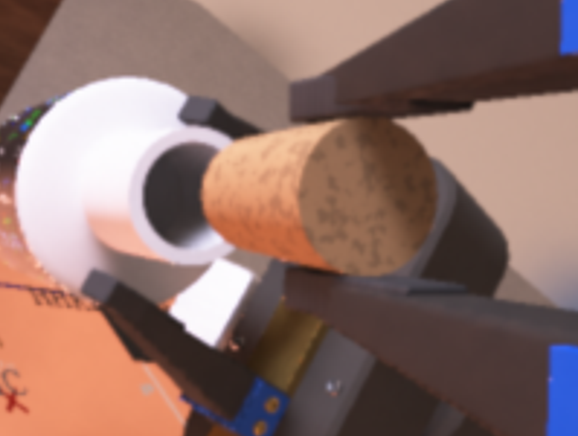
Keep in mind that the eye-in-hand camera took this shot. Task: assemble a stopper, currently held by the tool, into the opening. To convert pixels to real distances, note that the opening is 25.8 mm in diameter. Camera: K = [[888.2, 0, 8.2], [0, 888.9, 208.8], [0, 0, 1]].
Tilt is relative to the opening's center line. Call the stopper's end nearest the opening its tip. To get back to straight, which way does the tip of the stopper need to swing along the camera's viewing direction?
Away from the camera

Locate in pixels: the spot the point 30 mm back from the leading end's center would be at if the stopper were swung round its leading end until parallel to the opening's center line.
[337, 195]

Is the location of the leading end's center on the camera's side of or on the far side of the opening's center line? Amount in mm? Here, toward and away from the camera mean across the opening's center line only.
0 mm

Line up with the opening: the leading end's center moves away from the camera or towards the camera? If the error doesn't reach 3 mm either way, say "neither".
neither

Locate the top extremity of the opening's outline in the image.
[195, 141]

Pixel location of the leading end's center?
[253, 194]

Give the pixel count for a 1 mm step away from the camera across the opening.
4.0

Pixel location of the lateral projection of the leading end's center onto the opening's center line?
[251, 197]

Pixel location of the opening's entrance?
[193, 196]
